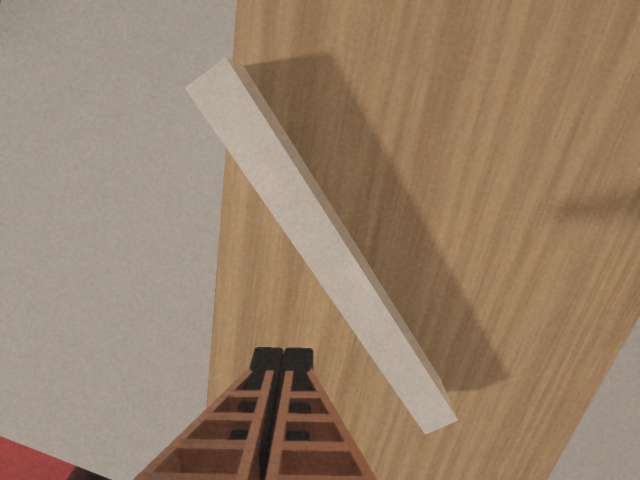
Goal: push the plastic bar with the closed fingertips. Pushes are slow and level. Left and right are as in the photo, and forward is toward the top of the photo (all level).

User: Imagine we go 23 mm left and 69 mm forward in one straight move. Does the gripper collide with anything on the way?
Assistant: No.
